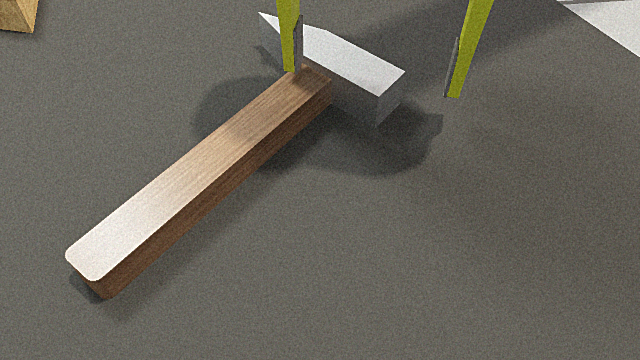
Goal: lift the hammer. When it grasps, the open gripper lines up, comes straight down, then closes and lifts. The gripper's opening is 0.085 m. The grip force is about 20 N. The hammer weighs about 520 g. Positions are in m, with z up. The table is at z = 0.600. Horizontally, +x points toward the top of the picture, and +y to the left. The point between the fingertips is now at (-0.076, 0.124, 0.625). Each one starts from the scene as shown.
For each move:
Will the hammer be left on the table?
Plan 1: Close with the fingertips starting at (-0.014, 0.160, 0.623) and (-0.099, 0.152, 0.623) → No.
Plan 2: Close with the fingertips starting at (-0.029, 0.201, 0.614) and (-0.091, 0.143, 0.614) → No.
